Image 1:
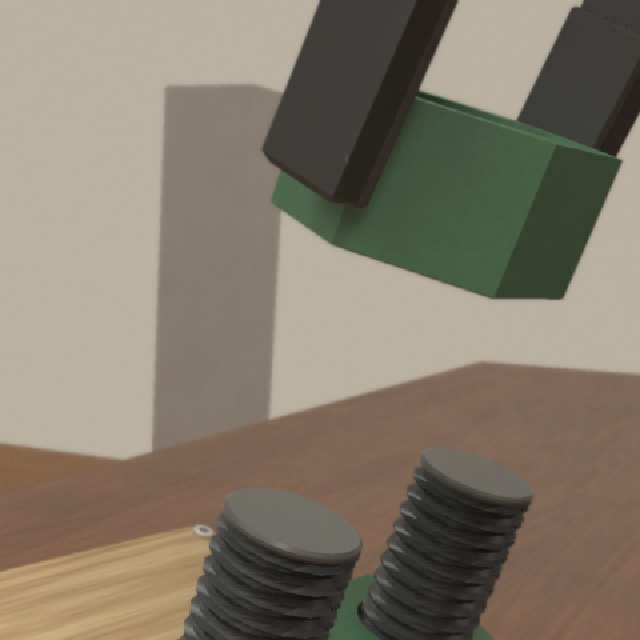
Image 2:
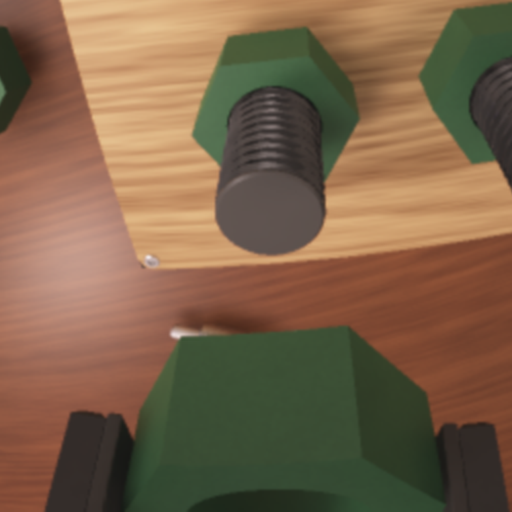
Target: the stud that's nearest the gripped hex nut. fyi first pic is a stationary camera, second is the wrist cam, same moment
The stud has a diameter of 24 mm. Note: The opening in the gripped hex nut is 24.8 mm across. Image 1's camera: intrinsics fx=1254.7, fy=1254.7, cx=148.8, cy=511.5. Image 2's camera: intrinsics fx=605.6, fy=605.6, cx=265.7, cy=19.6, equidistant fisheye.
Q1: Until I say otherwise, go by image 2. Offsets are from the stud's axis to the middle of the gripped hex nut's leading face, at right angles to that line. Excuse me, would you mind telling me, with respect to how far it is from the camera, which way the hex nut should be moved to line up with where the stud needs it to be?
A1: Nearer the camera
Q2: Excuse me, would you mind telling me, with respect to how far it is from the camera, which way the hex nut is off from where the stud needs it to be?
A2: Too far from the camera
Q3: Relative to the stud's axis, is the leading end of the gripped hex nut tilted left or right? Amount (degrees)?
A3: 1° left
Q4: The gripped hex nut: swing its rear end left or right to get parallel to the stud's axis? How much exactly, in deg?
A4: 1° left
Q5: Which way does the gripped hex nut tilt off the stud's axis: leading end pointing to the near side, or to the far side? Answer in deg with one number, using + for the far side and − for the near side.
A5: 0
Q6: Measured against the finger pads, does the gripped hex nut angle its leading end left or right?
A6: left
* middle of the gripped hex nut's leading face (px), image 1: [414, 251]
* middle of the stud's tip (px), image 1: [294, 519]
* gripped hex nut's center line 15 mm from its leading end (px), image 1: [453, 148]
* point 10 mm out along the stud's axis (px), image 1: [314, 463]
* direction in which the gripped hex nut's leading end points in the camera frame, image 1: [-0.28, 0.88, 0.39]
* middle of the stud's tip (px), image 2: [269, 217]
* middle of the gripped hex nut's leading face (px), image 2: [280, 406]
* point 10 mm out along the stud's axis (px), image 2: [267, 249]
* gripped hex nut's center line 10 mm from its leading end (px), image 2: [280, 461]
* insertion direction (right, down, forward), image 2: [0.04, -0.35, 0.94]
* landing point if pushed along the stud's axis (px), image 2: [284, 225]
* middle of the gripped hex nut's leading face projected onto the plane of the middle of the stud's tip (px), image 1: [316, 523]
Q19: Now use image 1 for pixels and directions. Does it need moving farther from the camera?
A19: No.
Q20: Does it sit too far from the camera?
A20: Yes.
